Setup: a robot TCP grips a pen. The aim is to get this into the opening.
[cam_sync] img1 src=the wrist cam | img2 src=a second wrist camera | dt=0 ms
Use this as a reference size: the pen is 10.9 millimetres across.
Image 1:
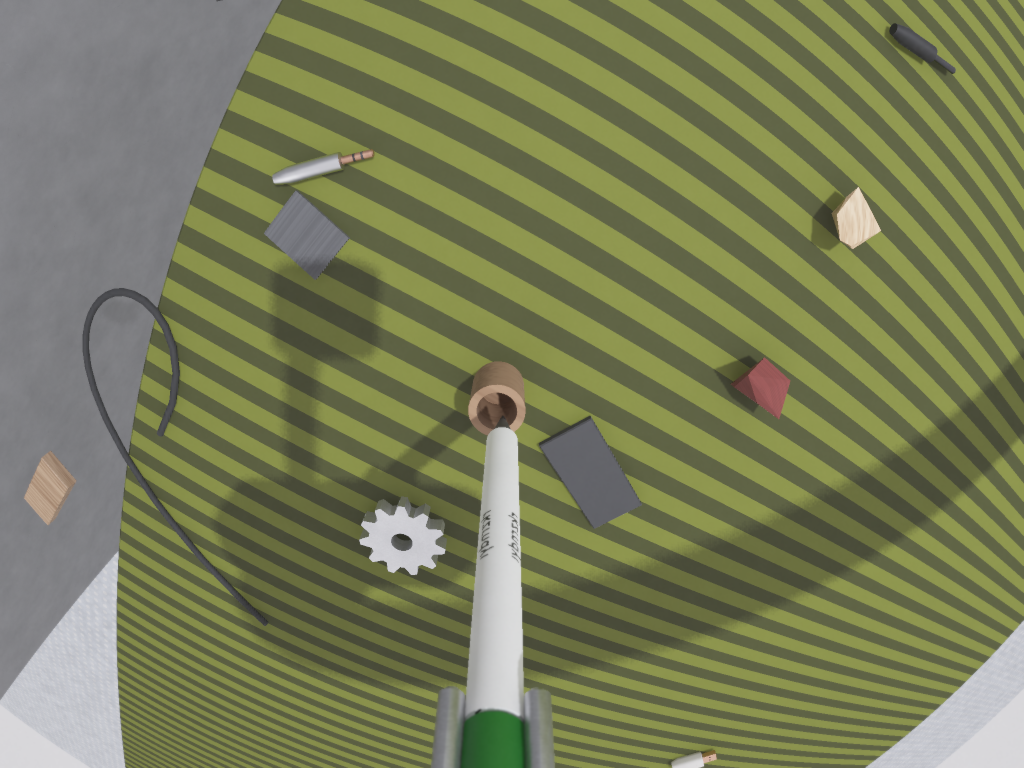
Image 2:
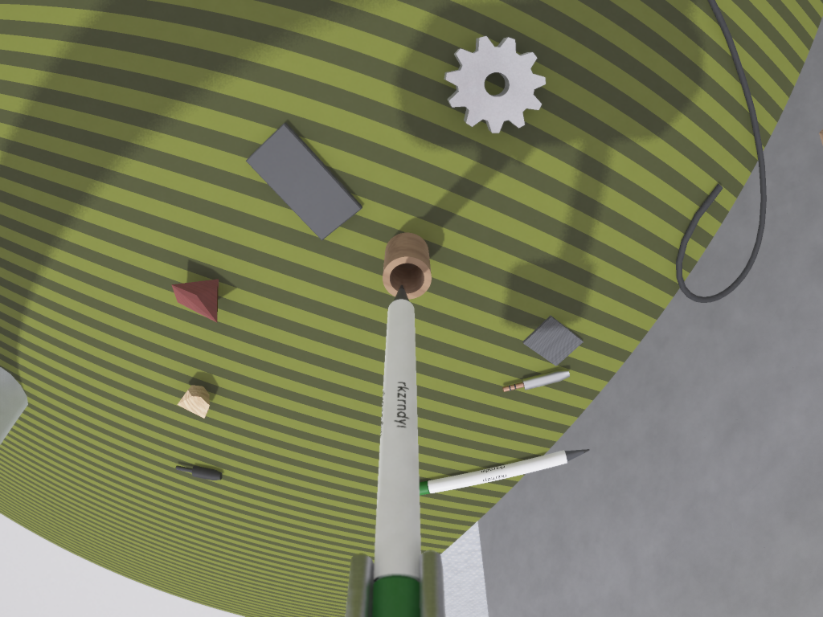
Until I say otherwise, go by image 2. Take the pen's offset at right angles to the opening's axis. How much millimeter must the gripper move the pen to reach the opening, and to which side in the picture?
2.4 mm to the right

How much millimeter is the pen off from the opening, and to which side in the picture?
2.4 mm to the left

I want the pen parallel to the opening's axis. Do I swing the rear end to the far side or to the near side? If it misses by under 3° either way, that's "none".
none

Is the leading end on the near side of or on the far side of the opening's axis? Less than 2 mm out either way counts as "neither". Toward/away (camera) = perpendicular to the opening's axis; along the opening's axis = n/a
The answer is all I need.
neither
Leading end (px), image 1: (502, 416)
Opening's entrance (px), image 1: (496, 411)
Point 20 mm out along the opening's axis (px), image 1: (495, 434)
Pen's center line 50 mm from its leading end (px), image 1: (500, 486)
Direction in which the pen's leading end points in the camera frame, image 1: [0.00, -0.37, 0.93]
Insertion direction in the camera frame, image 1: [0.00, -0.36, 0.93]
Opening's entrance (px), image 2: (407, 278)
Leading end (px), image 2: (401, 285)
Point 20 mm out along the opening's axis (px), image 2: (407, 301)
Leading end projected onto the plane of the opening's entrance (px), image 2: (401, 279)
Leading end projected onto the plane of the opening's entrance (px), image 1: (503, 410)
